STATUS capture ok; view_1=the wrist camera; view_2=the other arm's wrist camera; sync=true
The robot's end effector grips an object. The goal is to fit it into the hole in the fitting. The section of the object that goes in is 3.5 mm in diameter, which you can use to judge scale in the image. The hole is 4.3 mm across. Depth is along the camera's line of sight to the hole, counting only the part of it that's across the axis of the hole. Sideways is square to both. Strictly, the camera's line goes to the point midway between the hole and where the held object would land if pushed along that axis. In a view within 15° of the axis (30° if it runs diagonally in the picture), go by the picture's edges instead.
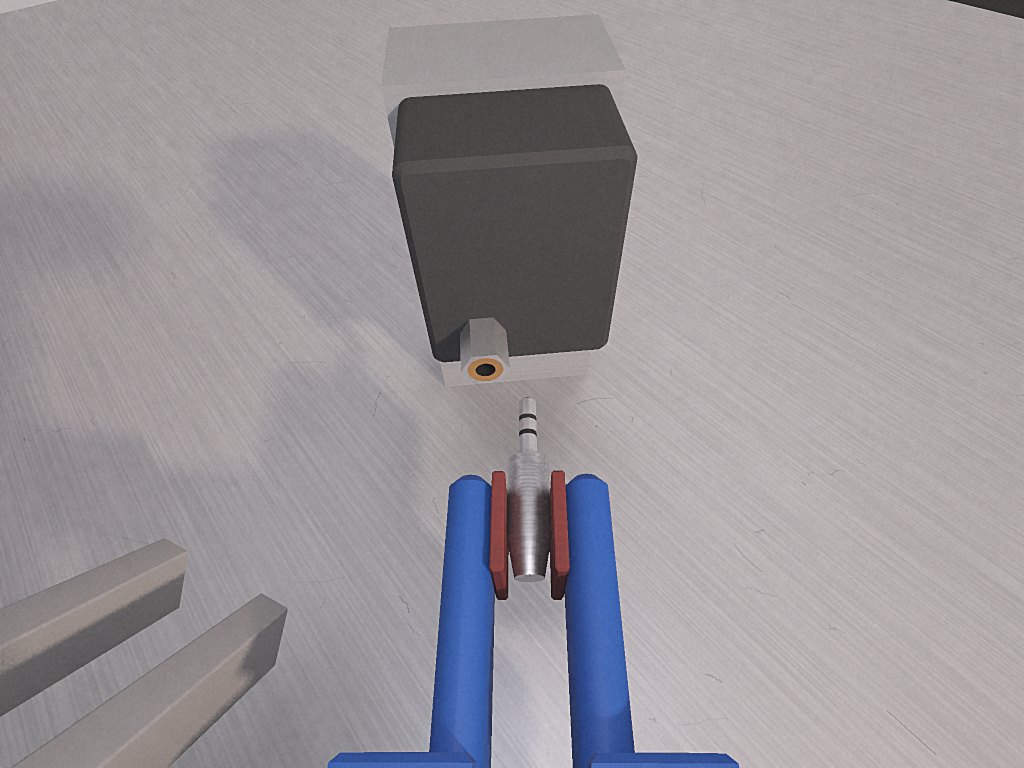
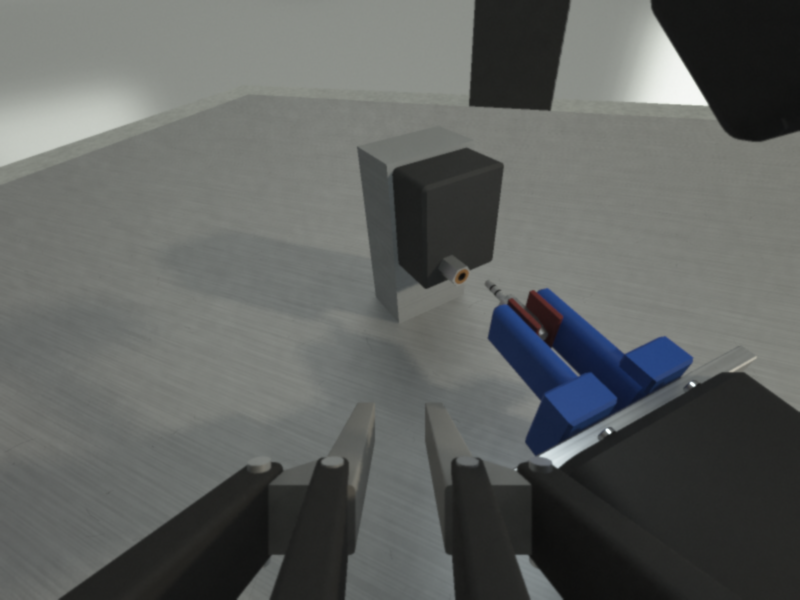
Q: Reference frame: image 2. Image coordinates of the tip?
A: [487, 282]

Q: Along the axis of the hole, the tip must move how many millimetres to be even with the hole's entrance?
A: 8 mm

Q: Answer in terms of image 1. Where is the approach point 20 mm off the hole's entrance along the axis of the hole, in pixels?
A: [491, 451]

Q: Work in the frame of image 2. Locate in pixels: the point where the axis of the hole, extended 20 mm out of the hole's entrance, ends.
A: [492, 301]

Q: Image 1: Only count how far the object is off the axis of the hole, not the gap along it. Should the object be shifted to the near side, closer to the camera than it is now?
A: Yes

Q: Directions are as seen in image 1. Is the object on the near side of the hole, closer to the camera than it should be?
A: No

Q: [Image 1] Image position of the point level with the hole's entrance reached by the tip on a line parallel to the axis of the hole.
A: [523, 372]

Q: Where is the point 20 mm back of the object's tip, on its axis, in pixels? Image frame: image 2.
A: [515, 310]

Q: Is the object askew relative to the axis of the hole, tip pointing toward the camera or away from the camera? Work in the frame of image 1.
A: Toward

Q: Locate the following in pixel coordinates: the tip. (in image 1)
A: [527, 400]

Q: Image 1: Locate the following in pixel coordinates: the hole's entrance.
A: [485, 369]

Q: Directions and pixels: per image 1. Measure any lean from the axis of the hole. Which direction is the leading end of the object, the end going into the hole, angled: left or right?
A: right

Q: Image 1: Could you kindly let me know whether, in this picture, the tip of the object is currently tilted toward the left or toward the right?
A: The tip is tilted toward the right.

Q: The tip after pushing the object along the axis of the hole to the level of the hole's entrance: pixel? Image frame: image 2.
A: [476, 273]

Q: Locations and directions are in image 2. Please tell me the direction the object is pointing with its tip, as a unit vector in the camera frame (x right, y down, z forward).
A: [-0.43, -0.61, 0.66]

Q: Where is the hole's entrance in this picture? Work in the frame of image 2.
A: [461, 276]

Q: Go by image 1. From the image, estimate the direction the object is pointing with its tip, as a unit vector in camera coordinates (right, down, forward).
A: [0.00, -0.83, 0.56]

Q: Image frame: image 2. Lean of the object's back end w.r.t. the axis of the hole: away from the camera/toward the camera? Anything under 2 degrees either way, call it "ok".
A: ok
